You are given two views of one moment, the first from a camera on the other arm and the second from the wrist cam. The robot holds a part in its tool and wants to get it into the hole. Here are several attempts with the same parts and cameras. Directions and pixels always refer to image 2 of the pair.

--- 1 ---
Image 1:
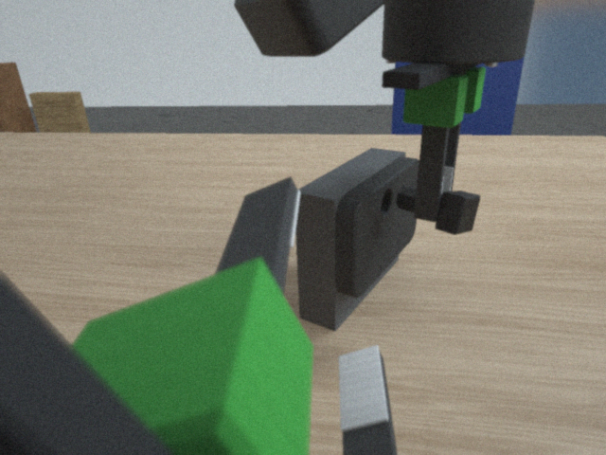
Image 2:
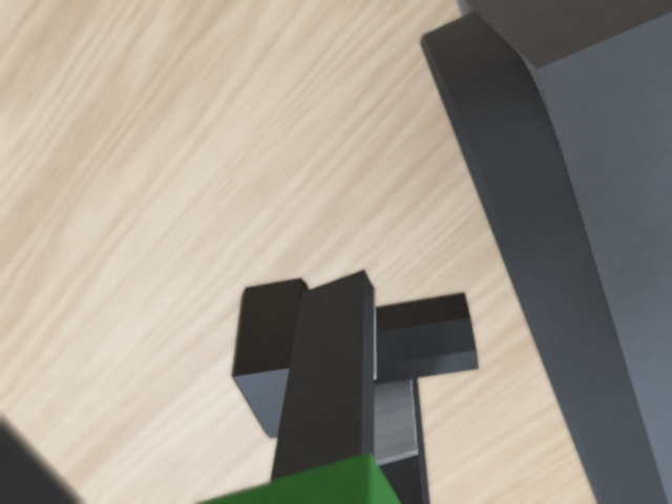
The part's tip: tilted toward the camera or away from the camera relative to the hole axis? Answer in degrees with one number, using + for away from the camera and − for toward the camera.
7

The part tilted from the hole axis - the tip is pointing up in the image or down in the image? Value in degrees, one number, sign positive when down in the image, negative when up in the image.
10

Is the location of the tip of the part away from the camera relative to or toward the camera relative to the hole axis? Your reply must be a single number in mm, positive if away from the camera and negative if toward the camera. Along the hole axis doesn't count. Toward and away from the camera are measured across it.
-3.5

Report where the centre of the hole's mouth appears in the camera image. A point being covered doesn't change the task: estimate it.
(516, 293)

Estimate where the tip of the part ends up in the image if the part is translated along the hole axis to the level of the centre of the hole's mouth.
(523, 312)

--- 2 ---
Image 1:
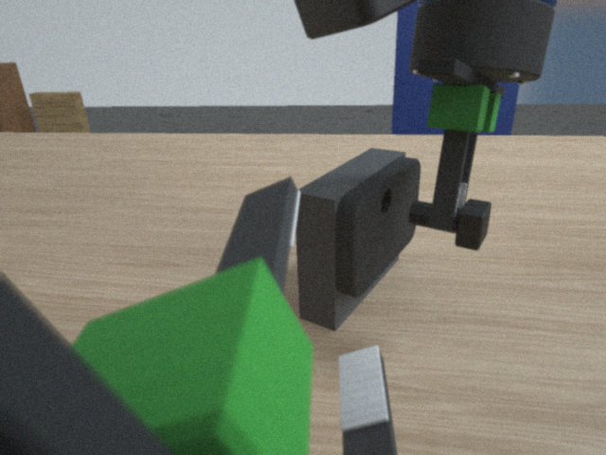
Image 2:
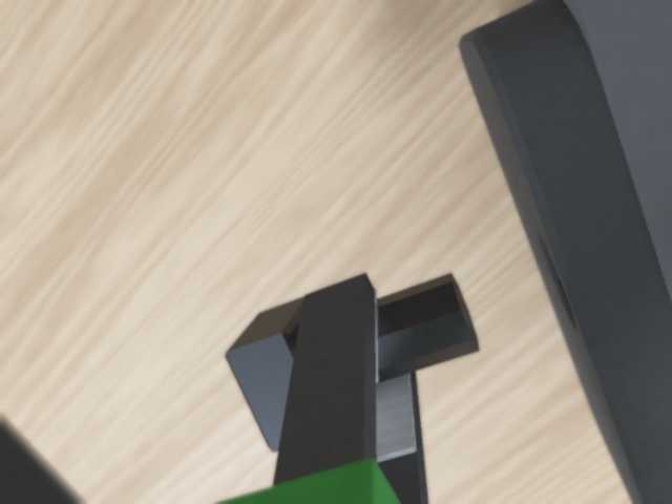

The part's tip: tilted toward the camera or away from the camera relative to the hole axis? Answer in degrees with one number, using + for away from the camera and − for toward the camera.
0

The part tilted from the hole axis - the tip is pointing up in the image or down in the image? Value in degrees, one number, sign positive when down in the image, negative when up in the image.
0

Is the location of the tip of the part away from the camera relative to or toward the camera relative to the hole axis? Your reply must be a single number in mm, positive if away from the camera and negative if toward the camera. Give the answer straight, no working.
4.1

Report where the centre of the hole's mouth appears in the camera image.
(556, 280)

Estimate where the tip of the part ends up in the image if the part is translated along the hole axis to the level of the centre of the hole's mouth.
(555, 281)

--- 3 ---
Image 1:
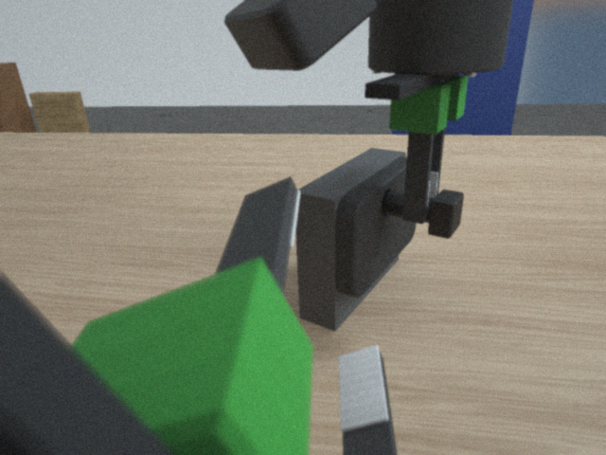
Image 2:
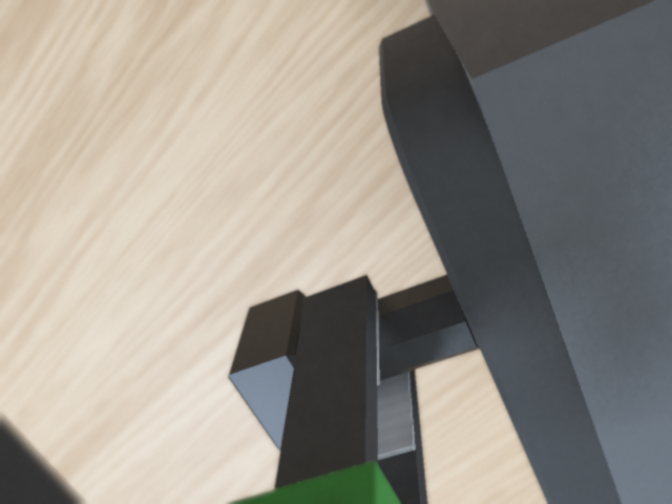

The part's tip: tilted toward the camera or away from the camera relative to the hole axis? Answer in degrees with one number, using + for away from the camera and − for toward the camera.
0

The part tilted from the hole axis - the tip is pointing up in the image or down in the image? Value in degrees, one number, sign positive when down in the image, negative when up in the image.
0

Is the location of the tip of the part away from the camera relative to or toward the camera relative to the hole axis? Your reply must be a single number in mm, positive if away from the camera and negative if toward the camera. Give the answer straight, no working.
0.0

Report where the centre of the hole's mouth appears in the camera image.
(470, 309)

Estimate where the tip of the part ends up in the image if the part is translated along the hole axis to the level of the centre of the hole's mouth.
(470, 309)

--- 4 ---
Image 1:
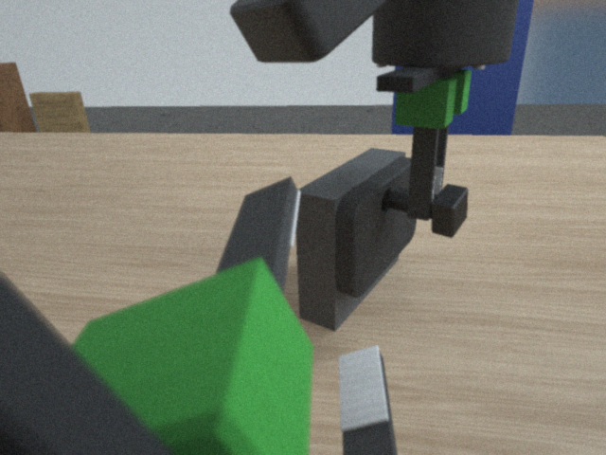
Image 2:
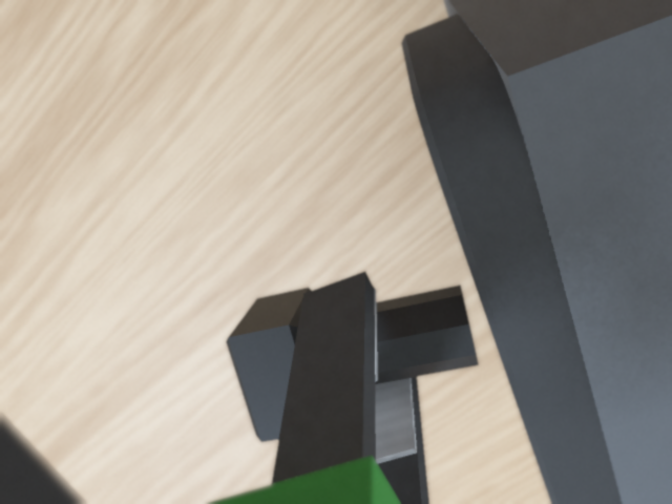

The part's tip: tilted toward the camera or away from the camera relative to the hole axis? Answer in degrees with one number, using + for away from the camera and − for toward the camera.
3

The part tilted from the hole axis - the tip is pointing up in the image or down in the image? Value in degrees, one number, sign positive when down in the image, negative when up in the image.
5

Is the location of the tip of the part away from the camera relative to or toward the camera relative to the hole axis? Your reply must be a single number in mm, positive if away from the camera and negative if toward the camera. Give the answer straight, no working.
-1.6

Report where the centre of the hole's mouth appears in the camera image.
(483, 302)

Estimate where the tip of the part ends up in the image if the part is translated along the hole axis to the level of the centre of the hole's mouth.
(488, 319)
